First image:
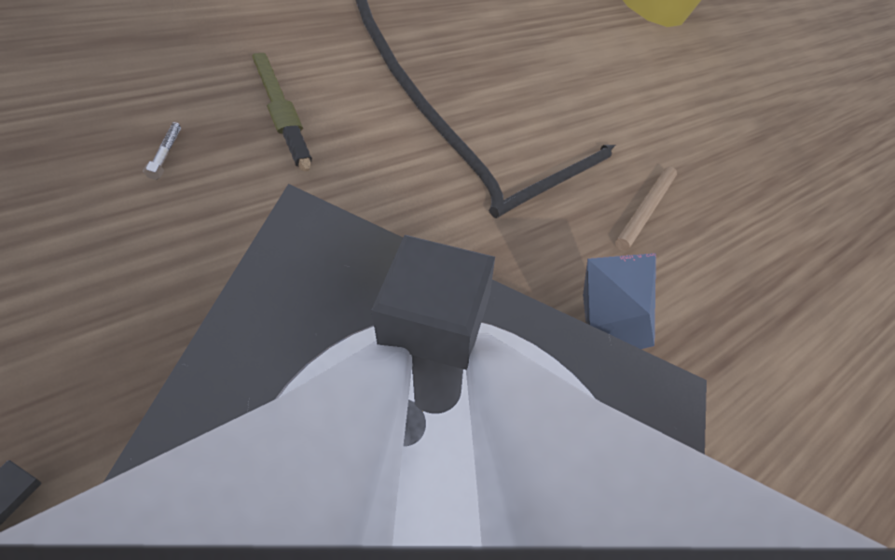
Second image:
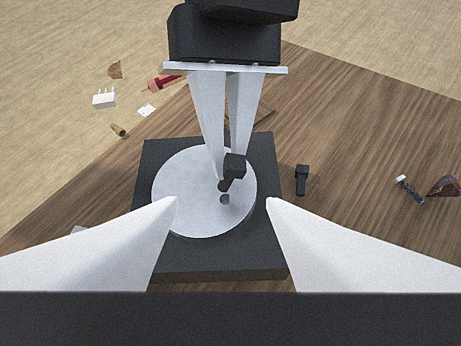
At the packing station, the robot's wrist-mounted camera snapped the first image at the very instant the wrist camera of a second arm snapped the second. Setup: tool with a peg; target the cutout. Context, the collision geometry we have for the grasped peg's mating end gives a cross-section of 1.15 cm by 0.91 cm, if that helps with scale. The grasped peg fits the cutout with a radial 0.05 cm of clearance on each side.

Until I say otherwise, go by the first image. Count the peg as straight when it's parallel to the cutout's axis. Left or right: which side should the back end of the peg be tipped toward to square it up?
Right

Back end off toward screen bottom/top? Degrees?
Toward screen top, 5.3°
